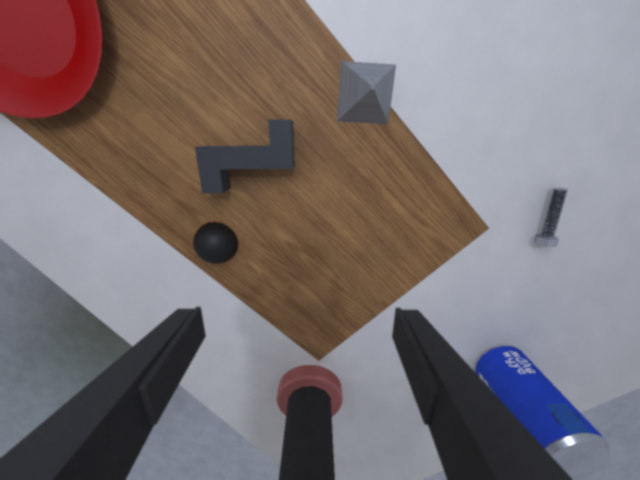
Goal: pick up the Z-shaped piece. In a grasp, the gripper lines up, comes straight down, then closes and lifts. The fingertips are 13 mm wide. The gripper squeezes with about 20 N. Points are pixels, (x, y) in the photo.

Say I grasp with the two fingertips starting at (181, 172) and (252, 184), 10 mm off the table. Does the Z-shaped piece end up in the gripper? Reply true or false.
true
